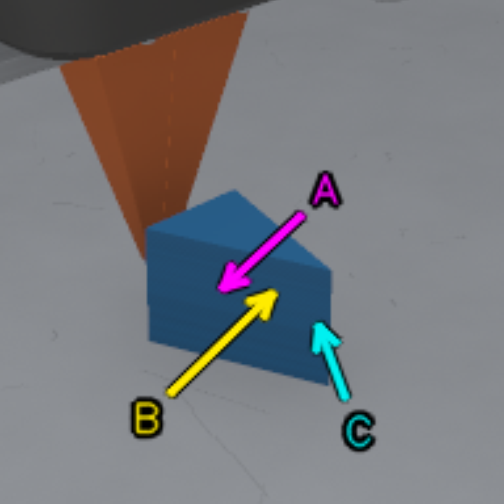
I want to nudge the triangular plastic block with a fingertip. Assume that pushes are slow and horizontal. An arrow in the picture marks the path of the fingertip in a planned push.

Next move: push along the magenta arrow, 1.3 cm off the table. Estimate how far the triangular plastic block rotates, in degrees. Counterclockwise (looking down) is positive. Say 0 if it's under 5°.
40
